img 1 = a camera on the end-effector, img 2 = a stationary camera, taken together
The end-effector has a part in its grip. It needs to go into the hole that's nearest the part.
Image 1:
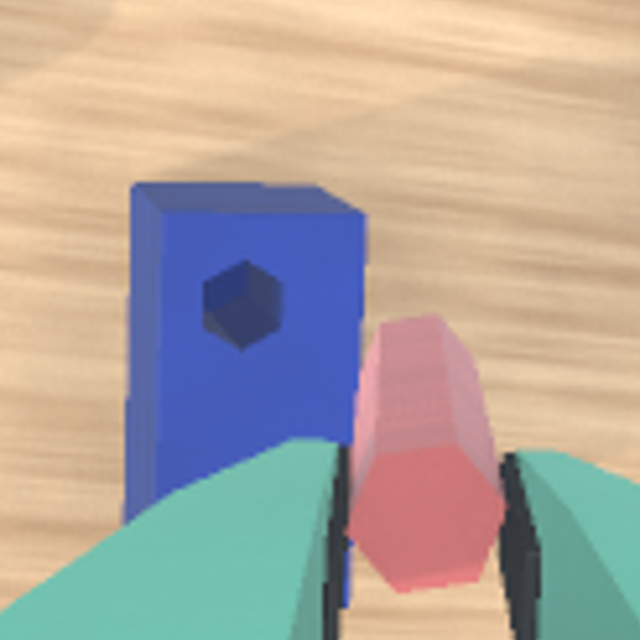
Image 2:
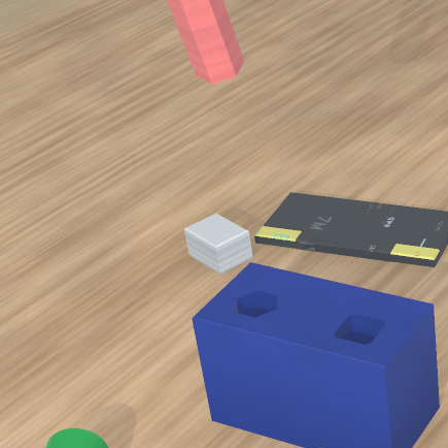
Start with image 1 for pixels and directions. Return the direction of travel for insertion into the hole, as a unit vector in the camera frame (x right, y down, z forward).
[-0.25, -0.17, 0.95]

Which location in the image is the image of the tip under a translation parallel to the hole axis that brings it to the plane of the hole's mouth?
(295, 268)

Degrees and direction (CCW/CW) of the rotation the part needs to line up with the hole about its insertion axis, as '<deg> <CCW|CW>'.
19 CCW

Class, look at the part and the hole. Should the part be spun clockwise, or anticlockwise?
anticlockwise

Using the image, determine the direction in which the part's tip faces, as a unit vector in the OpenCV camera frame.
[0.00, -0.15, 0.99]

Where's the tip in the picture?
(416, 367)

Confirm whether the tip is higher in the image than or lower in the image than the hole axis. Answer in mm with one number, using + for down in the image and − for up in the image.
-5

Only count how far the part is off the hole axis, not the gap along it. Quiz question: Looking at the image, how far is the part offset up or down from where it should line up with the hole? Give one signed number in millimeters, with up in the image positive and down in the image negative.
+5 mm

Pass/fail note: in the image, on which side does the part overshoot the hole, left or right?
Right

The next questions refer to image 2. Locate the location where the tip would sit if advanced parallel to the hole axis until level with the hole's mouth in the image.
(254, 285)

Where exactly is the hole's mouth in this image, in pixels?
(256, 303)

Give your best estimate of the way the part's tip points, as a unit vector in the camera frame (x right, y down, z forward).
[0.16, 0.69, 0.70]

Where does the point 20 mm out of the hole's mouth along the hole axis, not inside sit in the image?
(247, 246)

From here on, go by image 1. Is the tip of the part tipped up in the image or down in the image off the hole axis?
Down

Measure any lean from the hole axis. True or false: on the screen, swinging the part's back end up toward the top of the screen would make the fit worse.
True

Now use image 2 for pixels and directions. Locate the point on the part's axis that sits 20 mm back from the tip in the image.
(197, 7)

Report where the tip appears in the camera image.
(220, 68)

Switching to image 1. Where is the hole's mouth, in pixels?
(243, 305)

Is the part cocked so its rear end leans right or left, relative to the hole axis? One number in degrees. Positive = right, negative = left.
-14

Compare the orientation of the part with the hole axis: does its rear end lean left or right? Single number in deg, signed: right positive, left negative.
-14

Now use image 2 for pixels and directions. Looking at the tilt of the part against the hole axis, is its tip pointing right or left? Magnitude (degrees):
Right, 10°

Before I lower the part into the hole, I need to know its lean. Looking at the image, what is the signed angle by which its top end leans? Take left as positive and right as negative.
10°
